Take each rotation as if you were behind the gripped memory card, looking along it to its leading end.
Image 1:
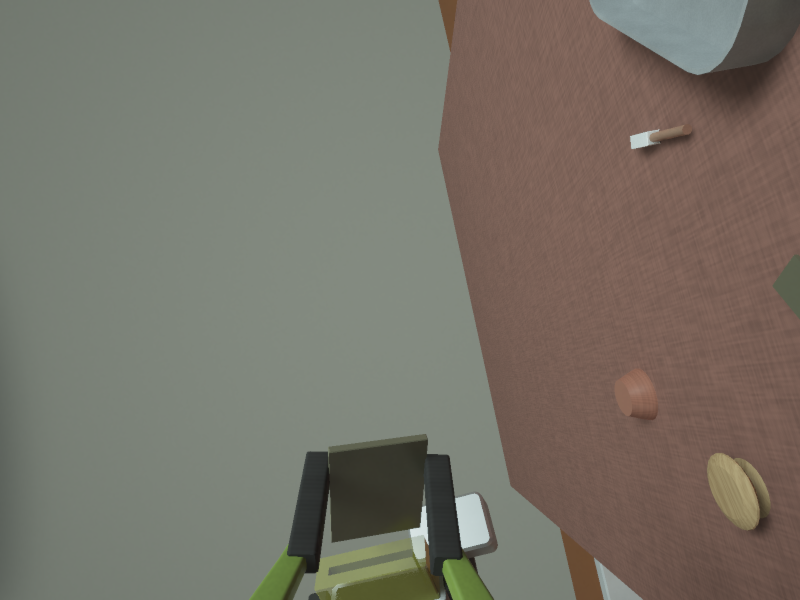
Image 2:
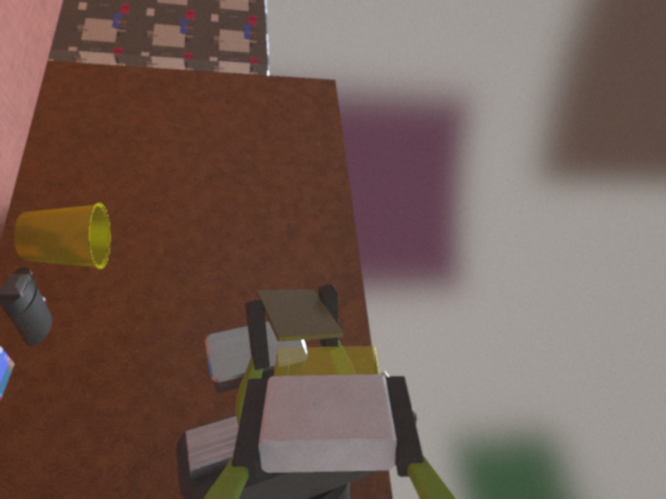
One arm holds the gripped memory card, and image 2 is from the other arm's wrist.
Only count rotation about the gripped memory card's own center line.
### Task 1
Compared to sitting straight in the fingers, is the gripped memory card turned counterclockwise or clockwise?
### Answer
counterclockwise
